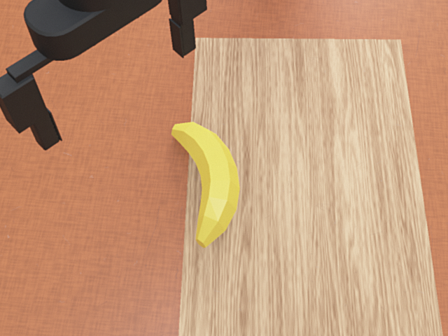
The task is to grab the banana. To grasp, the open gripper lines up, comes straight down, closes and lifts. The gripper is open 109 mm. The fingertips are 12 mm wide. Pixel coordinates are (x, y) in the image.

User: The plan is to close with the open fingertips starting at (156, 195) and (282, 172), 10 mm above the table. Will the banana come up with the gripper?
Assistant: Yes
